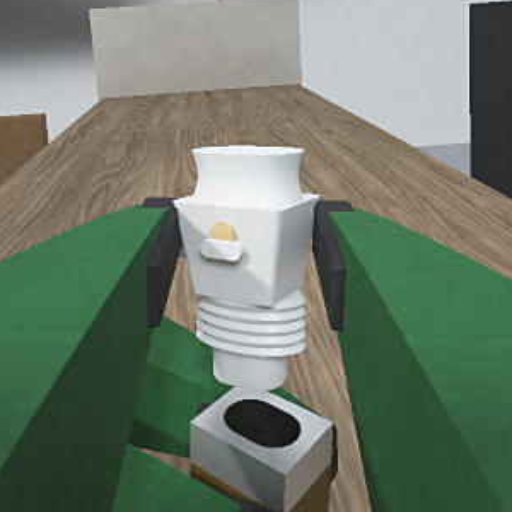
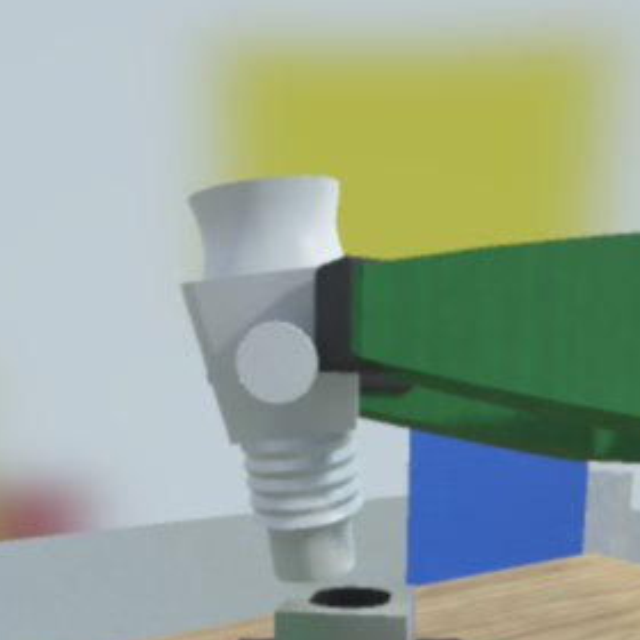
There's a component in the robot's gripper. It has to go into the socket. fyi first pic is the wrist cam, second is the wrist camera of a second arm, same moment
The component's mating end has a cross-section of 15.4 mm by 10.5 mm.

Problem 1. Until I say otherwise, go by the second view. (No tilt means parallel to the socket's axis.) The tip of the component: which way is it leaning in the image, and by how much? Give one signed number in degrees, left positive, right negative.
-8°
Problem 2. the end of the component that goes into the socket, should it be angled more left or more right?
left
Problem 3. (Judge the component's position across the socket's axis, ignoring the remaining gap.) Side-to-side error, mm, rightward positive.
-4.9 mm
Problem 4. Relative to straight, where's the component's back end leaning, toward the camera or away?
It's leaning toward the camera.
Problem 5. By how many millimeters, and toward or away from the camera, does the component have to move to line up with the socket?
5.4 mm away from the camera.
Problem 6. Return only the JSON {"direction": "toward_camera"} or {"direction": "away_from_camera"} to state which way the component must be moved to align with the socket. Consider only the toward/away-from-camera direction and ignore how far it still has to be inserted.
{"direction": "away_from_camera"}
